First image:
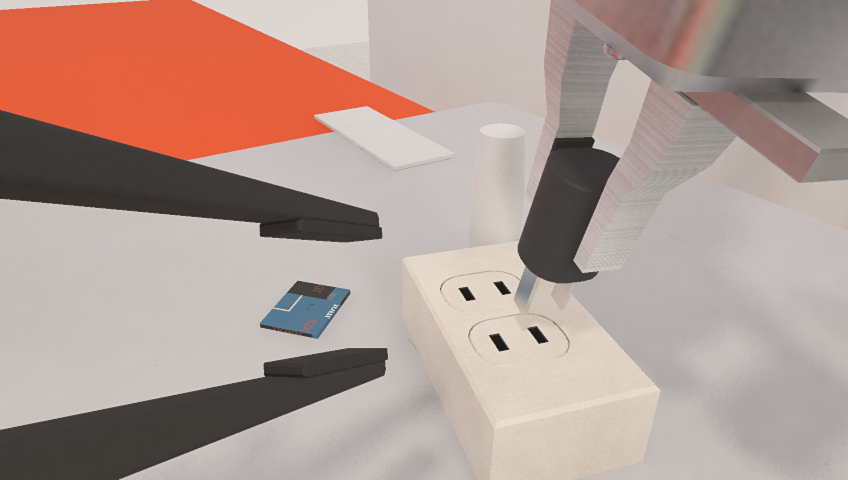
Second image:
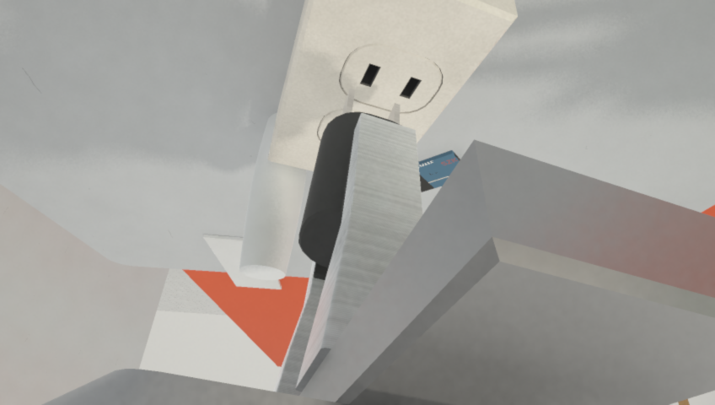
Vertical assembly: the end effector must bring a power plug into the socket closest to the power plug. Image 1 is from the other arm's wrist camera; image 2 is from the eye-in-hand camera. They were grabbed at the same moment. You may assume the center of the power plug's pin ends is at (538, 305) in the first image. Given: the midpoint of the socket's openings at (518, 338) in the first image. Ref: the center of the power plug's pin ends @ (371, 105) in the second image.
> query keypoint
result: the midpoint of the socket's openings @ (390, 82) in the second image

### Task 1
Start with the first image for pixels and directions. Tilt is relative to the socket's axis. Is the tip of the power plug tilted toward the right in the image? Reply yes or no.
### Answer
no

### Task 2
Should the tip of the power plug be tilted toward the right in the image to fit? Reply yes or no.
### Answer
yes

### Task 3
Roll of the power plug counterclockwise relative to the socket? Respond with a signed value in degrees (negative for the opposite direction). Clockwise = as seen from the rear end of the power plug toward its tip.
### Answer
3

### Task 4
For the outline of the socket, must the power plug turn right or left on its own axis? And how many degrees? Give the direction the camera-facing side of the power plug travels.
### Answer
3° left

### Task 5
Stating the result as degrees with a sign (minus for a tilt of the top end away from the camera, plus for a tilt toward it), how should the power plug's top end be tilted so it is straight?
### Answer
-8°

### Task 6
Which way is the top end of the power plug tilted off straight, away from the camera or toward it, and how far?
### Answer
Toward the camera, 8 degrees

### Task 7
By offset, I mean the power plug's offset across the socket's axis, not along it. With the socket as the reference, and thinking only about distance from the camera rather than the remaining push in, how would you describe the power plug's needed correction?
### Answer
Closer to the camera

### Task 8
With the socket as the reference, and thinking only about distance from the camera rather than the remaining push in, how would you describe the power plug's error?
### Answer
Further from the camera than the target

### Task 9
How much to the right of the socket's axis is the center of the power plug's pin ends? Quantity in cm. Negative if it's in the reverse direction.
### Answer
0.48

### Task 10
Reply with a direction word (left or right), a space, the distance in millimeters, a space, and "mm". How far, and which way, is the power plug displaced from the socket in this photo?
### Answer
right 4.8 mm
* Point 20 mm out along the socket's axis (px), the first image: (524, 282)
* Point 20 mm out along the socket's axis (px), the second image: (389, 136)
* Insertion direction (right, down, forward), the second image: [0.05, -0.87, 0.49]
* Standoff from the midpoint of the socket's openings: 1.10 cm
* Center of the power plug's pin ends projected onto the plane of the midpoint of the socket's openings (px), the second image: (373, 76)
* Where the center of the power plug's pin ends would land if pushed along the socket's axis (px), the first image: (535, 335)
